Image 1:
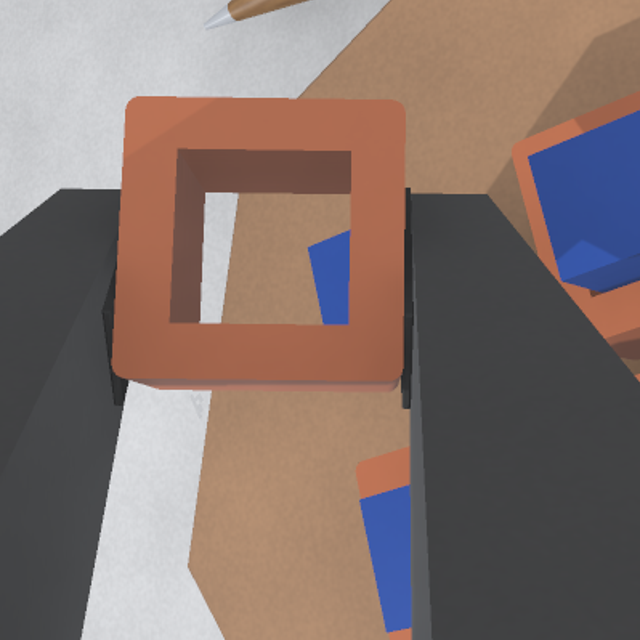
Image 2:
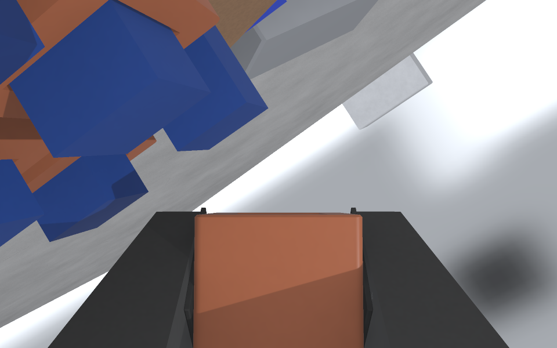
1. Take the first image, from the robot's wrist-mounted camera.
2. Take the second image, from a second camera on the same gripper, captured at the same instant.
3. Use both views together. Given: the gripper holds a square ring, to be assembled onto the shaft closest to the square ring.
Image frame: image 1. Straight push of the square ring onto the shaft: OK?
No. Tilt the square ring's tail end 7° down in the image and 32° farther from the camera, pivoting on its leading end. Twist it 15° counterclockwise, as seen from its tail end. Then slide it straight on.
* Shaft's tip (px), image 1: (369, 285)
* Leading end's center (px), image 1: (278, 267)
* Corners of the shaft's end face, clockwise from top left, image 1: (307, 247), (407, 205), (436, 326), (331, 363)
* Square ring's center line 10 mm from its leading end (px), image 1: (269, 250)
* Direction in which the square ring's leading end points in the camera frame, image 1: [-0.02, 0.20, 0.98]
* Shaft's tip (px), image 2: (225, 128)
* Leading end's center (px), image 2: (278, 213)
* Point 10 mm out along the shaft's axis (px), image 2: (259, 181)
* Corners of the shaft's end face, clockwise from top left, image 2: (177, 151), (246, 102), (268, 108), (208, 149)
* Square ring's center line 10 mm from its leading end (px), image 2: (278, 277)
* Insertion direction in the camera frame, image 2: [-0.54, -0.84, 0.06]
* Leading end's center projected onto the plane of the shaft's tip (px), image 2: (224, 128)
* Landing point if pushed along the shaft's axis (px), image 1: (370, 286)
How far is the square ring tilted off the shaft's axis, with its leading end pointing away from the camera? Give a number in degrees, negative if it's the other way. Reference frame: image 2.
-1
